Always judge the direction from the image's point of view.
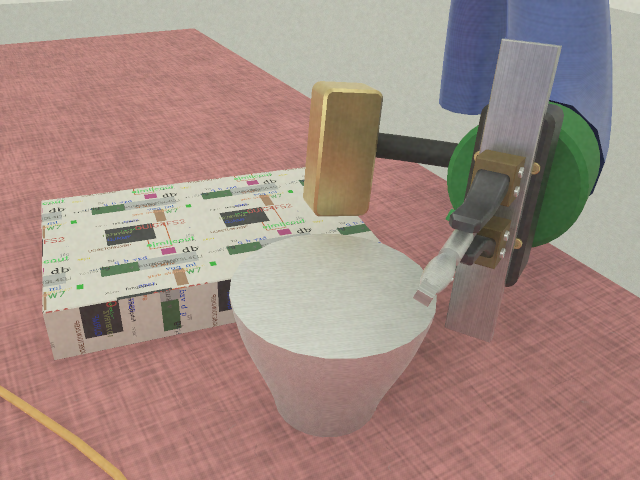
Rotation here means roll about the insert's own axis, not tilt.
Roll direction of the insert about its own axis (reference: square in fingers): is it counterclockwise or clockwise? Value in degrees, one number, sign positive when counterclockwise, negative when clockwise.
-18
